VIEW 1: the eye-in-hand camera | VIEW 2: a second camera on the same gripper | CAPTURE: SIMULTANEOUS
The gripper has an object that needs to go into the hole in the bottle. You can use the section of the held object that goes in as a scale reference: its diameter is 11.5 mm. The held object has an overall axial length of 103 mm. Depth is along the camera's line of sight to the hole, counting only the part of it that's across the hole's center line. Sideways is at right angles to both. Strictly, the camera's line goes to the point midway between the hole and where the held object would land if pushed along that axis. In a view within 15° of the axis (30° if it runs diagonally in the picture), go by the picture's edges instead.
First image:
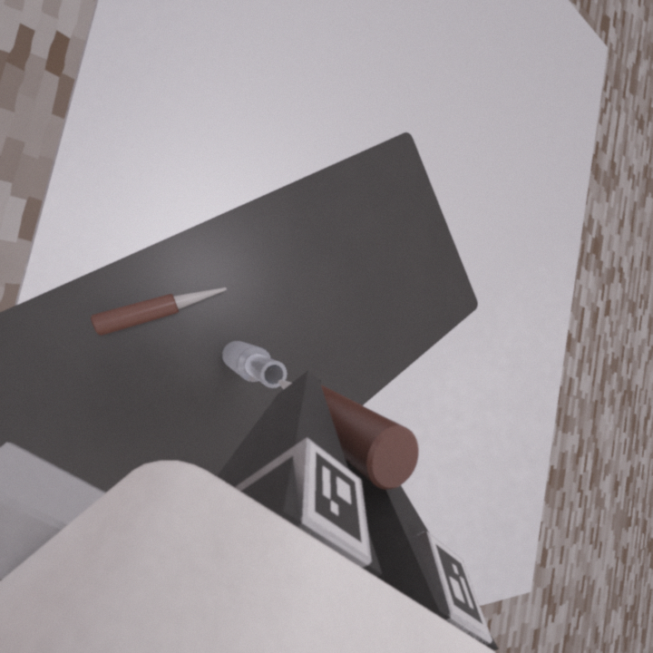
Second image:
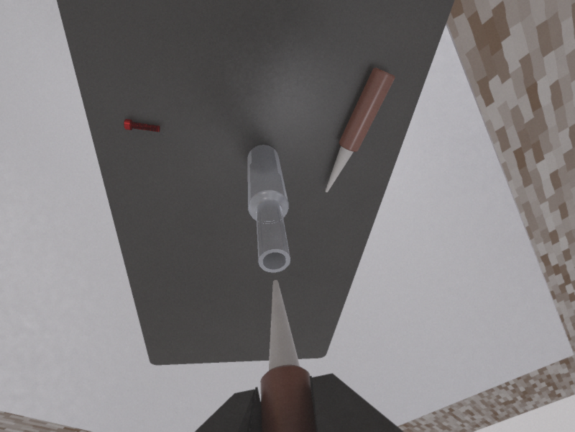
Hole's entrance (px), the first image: (274, 374)
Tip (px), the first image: (280, 381)
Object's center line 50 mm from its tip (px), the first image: (315, 405)
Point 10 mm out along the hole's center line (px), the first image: (279, 377)
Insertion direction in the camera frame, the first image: [-0.44, -0.02, 0.90]
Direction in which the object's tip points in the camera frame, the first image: [-0.43, -0.04, 0.90]
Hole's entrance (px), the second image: (274, 261)
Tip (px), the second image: (275, 281)
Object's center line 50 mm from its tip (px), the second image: (287, 397)
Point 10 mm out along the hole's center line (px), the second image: (276, 275)
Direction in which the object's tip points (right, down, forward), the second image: [-0.11, -0.56, 0.82]
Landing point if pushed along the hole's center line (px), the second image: (273, 258)
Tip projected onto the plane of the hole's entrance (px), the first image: (272, 377)

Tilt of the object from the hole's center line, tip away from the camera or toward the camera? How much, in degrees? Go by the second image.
Away, 1.3°

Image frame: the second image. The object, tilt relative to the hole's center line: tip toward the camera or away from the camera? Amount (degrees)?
Away, 1.3°

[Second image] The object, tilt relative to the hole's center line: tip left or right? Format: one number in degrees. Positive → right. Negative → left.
0.2

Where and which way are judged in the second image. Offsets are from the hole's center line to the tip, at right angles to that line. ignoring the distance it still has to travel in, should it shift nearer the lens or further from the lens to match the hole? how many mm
further from the lens, 1.8 mm

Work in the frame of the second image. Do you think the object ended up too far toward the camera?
Yes
